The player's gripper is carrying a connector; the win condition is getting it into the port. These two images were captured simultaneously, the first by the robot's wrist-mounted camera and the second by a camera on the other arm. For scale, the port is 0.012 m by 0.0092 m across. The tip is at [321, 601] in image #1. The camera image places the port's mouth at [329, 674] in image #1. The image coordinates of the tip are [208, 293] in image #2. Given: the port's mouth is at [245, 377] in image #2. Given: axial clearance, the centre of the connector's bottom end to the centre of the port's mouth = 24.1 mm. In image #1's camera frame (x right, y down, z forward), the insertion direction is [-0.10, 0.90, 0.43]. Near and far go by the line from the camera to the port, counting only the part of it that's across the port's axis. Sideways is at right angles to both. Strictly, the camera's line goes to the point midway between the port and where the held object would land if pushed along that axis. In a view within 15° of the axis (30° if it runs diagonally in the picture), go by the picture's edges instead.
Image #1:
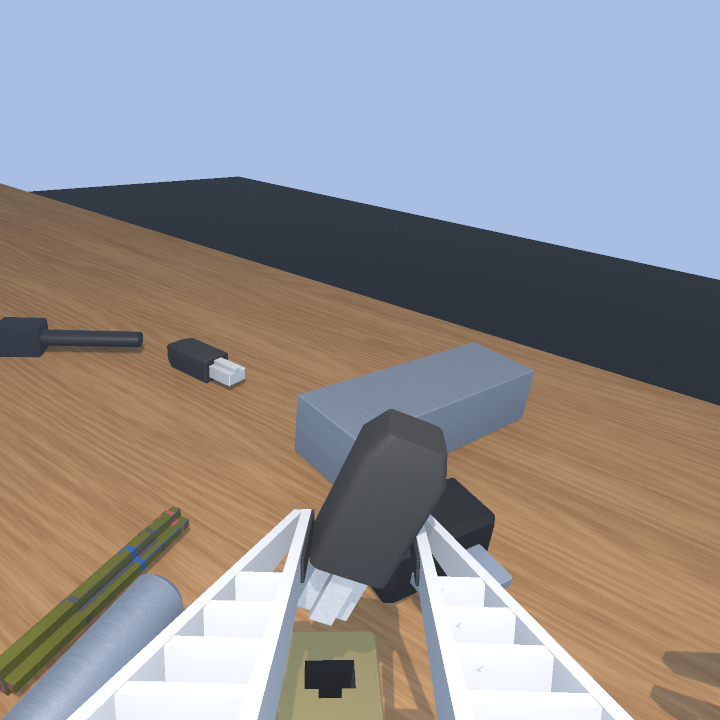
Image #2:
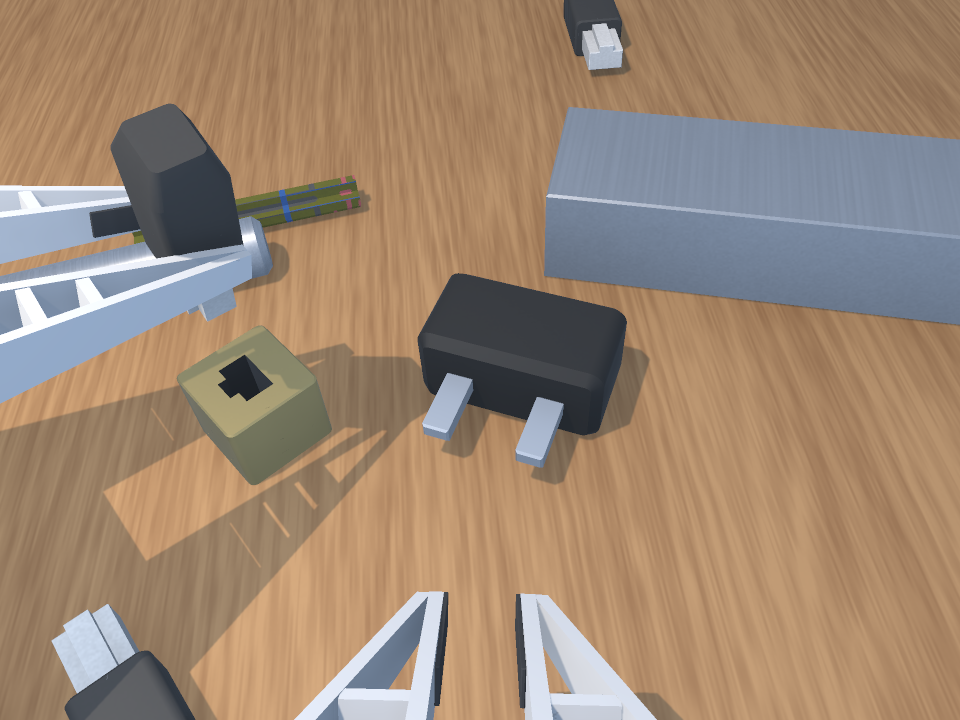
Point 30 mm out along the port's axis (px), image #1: [340, 584]
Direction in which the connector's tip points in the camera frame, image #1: [-0.39, 0.83, 0.40]
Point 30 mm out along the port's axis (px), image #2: [206, 283]
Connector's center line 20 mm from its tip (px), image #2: [192, 239]
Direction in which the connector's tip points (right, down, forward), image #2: [-0.15, 0.43, 0.89]
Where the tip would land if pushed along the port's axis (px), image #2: [239, 367]
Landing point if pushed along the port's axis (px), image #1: [315, 672]
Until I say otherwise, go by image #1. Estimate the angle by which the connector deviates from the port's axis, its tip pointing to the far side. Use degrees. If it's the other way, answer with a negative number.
-1
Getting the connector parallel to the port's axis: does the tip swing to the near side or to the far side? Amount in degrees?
Far side, 1°
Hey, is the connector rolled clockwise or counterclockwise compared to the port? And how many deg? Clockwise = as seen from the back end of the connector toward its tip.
Clockwise, 5°
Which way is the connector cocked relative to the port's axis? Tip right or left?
Left
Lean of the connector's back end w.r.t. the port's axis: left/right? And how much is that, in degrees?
Right, 17°
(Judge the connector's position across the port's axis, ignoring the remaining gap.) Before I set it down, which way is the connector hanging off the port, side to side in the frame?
Left
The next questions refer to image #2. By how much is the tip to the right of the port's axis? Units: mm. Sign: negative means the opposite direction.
-0.5
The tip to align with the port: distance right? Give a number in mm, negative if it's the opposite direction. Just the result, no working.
0.5
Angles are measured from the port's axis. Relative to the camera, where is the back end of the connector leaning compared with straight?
Toward the camera
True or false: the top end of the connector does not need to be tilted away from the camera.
False
